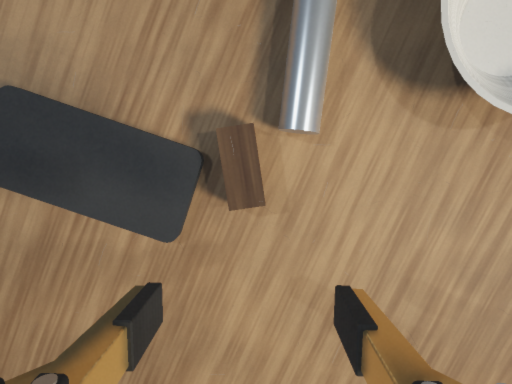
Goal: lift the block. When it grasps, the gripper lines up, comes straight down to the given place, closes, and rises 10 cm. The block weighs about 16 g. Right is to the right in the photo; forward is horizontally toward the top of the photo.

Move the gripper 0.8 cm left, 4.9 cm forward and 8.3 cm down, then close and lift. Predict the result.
It's held firmly, and lifts cleanly.
